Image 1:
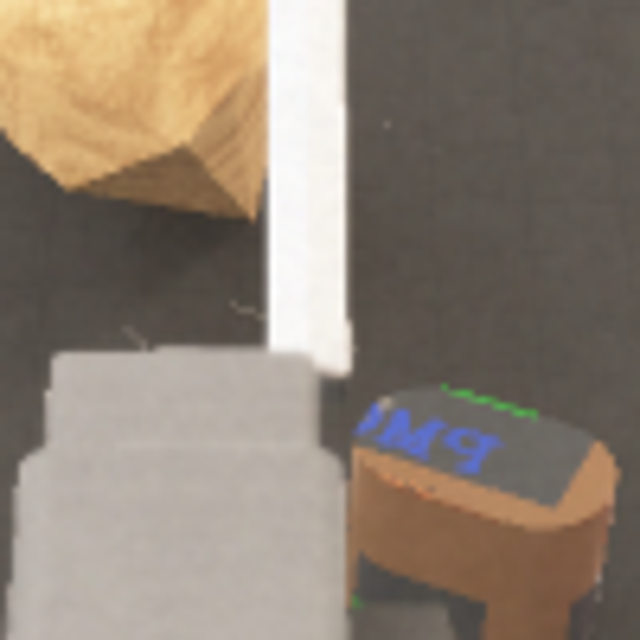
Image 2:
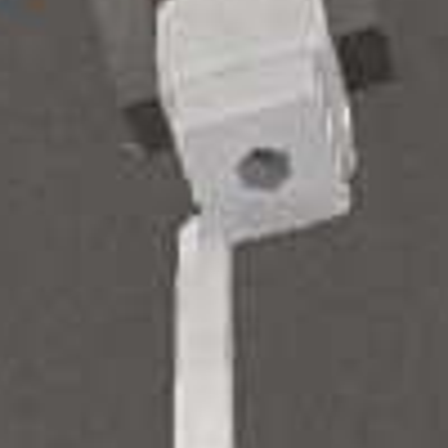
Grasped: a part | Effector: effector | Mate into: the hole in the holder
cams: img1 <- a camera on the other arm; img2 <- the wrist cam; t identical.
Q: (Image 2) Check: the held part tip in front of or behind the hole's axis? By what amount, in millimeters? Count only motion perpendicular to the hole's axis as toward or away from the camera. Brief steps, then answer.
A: Image 2: tip at [204, 235], hole at [263, 172]
Image 1: tip at [308, 389], hole at [187, 435]
Let g be the gap along the axis, d the offset away from image 2's camera, and s the offset to the right in image 2
s ≈ -6.8 mm
In image 2 it looks 5.7 mm out along the axis: 0.56 g + 0.83 d + 0.02 s = 5.7
In image 1 it looks 3.0 mm out along the axis: 0.77 g - 0.63 d - 0.15 s = 3.0
Solving: g = 5.4 mm, d = 3.4 mm
Final answer: Behind, 3.4 mm

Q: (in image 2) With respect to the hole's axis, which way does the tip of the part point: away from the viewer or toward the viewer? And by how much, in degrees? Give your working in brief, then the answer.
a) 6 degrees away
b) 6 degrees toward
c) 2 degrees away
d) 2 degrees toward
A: If it were straight, the part would be seen about 36° from end-on
It's seen about 30° from end-on
Its back end leans 36 - 30 = 6° toward the viewer, so its tip points away from the viewer
Final answer: a

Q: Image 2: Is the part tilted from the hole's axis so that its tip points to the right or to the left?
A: Right

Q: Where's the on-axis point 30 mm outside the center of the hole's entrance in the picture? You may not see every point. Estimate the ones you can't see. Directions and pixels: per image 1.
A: [193, 89]

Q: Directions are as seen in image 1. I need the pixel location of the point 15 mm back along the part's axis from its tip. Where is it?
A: [307, 196]

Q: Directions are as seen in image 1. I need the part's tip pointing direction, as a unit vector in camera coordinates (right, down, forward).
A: [-0.06, 0.81, -0.58]

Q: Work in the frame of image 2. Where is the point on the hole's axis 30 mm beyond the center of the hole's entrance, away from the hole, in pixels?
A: [282, 352]

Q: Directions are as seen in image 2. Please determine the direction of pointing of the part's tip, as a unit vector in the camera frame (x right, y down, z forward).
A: [0.06, -0.62, 0.78]

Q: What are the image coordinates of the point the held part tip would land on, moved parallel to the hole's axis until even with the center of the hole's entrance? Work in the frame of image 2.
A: [202, 205]

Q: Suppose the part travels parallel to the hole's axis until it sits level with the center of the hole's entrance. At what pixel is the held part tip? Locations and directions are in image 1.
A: [309, 457]
